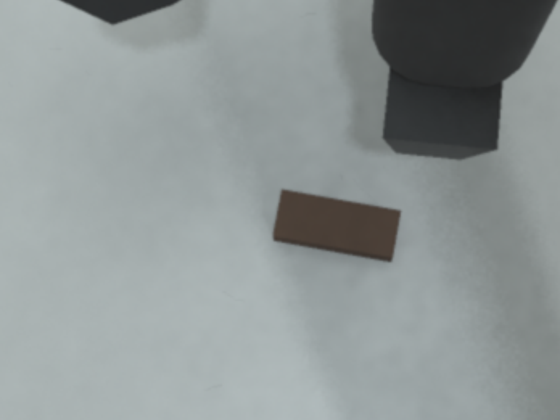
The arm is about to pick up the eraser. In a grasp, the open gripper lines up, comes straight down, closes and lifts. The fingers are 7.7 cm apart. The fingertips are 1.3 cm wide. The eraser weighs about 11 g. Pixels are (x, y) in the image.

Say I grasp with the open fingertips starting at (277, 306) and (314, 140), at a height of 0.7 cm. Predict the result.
It's held firmly, and lifts cleanly.
